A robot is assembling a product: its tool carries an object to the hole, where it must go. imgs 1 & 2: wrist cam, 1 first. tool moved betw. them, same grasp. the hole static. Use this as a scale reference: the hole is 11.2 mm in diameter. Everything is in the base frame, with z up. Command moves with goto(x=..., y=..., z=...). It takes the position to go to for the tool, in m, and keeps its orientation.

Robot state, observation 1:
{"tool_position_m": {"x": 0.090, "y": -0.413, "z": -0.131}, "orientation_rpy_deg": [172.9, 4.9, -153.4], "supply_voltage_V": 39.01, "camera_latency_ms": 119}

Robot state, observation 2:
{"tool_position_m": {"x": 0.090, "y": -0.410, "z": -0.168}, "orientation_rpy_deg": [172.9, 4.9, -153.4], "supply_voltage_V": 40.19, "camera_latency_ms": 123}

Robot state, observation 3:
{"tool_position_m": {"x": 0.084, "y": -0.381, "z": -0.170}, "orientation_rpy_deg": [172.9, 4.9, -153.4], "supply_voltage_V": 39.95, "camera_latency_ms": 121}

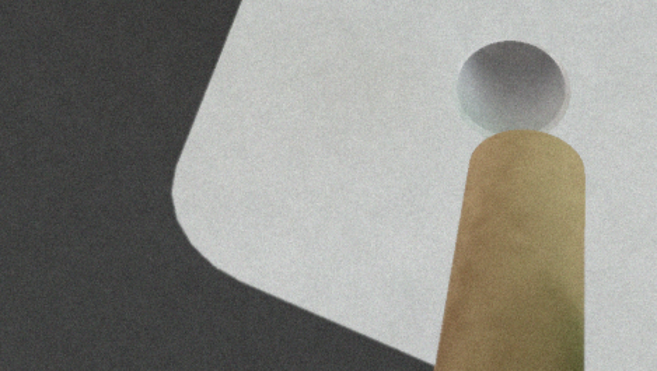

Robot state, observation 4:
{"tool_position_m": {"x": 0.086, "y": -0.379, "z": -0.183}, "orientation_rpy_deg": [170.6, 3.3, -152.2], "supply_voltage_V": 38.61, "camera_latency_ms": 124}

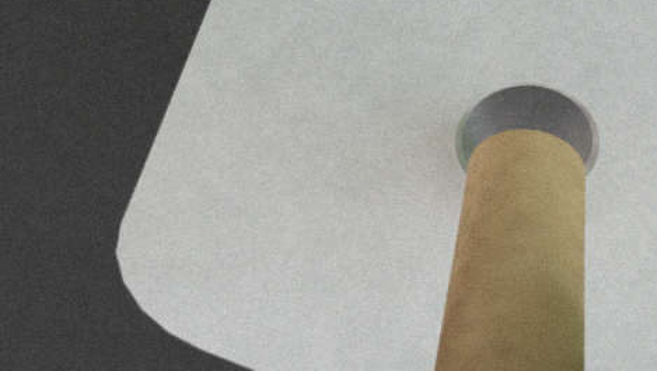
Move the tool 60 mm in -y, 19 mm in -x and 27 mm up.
goto(x=0.067, y=-0.439, z=-0.156)
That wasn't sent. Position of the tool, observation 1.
{"x": 0.090, "y": -0.413, "z": -0.131}
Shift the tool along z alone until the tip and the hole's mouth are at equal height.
goto(x=0.086, y=-0.379, z=-0.185)
